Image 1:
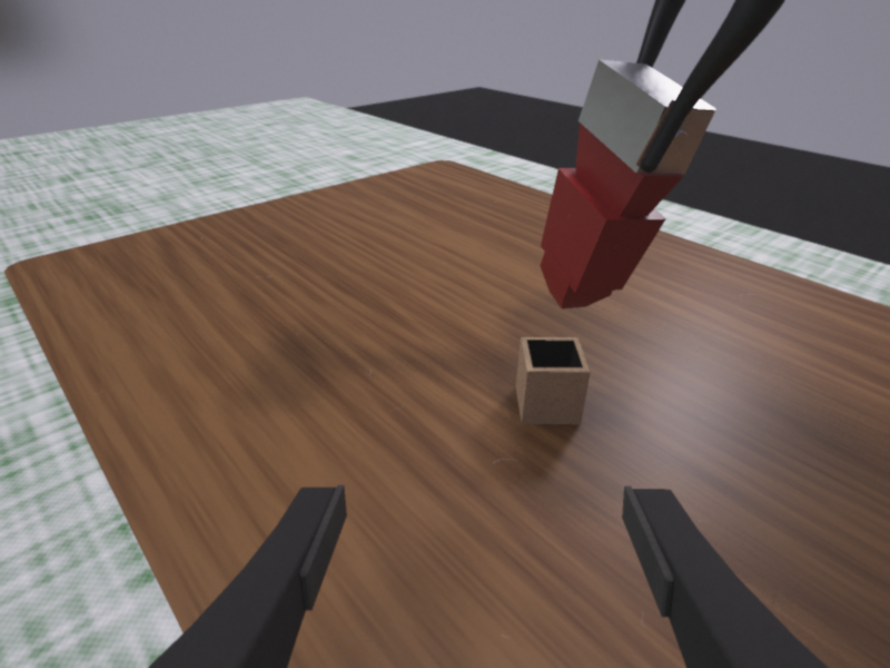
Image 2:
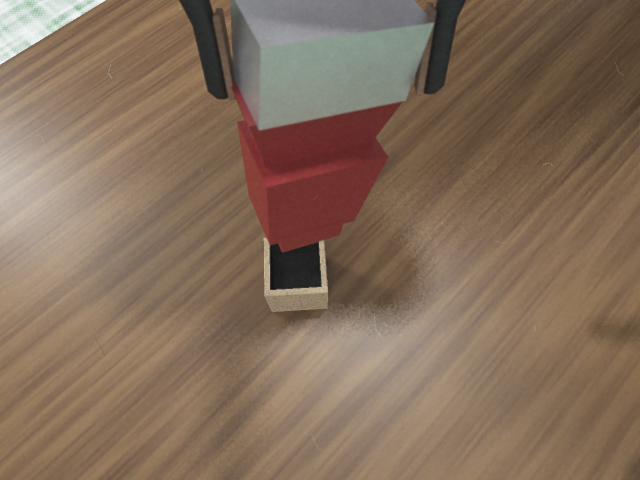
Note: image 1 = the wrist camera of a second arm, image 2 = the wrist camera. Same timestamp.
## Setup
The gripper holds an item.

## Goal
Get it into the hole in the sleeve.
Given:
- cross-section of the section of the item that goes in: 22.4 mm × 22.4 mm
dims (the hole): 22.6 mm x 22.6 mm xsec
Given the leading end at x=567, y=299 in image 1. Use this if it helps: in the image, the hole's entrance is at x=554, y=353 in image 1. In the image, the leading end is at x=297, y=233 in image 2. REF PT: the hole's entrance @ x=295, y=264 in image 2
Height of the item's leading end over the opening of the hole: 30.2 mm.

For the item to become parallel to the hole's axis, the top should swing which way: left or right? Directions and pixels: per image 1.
Left

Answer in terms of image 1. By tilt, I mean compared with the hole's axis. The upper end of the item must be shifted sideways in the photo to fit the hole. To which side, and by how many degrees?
Left, 11°

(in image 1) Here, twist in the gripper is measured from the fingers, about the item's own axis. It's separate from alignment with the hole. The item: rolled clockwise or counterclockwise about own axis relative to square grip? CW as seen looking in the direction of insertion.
Counterclockwise

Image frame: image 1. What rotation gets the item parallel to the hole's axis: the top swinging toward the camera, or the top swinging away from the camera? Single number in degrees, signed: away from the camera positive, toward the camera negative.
6

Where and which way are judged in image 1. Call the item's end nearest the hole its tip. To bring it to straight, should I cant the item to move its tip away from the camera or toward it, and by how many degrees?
Tip toward the camera, 6°

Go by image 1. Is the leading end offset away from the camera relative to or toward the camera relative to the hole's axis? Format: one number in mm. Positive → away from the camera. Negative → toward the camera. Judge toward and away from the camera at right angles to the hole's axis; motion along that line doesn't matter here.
-2.3

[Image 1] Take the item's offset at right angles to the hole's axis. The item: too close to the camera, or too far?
Too close

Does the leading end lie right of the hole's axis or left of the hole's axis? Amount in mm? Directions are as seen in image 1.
2.4 mm right

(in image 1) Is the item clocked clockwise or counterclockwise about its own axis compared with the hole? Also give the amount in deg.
19 degrees counterclockwise
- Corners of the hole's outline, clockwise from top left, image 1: x=526, y=339, x=574, y=340, x=583, y=368, x=532, y=367
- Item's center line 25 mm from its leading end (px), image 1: x=586, y=250
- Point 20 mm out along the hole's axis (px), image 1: x=559, y=316
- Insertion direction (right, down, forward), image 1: [-0.01, 0.84, 0.54]
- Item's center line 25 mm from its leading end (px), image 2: x=303, y=194
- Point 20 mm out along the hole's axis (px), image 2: x=292, y=248
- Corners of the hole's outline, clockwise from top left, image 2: x=269, y=242, x=318, y=239, x=321, y=286, x=270, y=290
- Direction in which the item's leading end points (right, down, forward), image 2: [-0.13, 0.54, 0.83]
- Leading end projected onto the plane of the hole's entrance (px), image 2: x=301, y=259
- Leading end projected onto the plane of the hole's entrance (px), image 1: x=558, y=356

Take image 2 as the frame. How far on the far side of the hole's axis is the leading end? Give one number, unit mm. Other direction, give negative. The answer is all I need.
1.5

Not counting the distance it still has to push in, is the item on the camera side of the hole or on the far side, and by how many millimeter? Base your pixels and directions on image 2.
On the far side, 1.5 mm.
